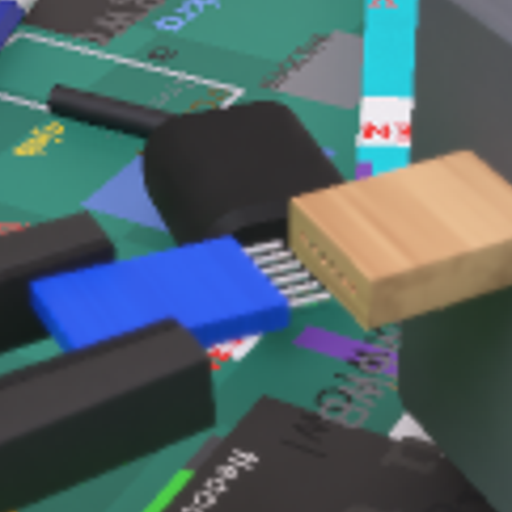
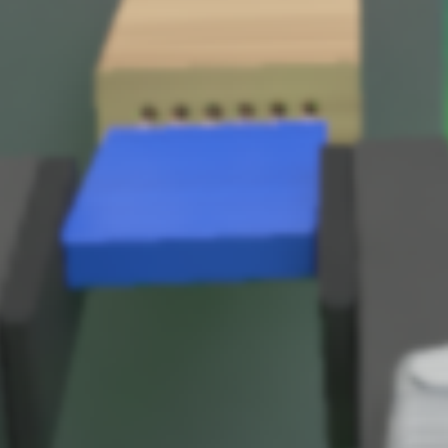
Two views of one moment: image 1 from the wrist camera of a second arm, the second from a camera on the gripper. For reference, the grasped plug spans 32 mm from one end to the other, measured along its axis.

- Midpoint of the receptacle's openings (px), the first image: [327, 263]
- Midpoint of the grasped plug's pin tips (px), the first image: [303, 269]
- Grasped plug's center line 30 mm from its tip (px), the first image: [72, 326]
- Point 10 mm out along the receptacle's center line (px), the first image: [255, 284]
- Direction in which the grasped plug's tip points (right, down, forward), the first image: [0.89, -0.25, 0.39]
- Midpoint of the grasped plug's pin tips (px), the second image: [225, 125]
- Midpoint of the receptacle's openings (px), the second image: [229, 112]
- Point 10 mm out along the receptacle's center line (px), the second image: [222, 153]
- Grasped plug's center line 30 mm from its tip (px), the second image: [192, 248]
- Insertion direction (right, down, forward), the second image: [-0.04, -0.26, 0.96]
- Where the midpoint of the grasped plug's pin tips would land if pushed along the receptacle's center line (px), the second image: [227, 112]
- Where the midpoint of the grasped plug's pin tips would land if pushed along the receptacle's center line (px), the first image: [327, 262]
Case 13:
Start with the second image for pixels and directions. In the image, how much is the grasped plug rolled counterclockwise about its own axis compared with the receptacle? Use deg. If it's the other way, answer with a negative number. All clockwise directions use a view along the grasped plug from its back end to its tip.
1
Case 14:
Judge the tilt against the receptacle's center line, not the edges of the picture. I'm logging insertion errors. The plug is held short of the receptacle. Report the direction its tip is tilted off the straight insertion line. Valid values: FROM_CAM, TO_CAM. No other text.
FROM_CAM
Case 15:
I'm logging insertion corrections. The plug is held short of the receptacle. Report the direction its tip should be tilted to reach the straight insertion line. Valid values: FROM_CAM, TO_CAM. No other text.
TO_CAM
